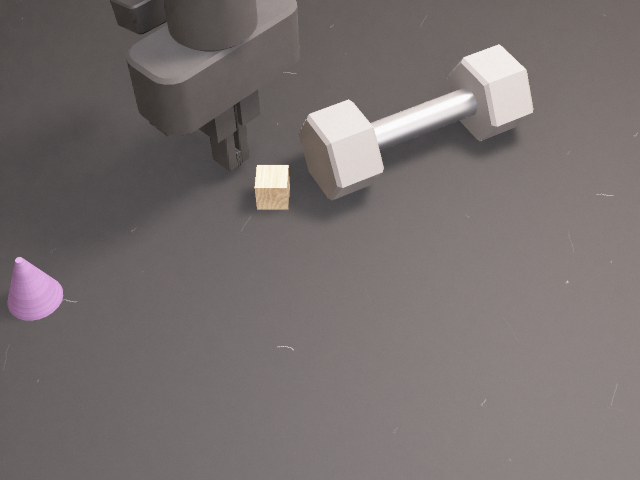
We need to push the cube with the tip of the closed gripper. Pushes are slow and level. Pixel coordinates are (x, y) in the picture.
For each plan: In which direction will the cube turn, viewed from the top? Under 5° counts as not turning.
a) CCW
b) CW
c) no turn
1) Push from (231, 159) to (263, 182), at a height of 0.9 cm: c
